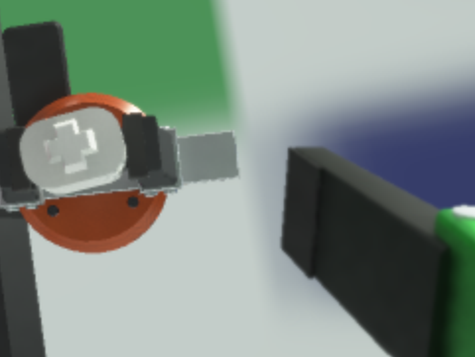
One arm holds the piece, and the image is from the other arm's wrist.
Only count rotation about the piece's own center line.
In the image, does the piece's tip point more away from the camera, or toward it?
toward
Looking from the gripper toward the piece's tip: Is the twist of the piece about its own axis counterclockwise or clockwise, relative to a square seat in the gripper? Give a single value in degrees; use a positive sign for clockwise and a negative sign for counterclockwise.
7
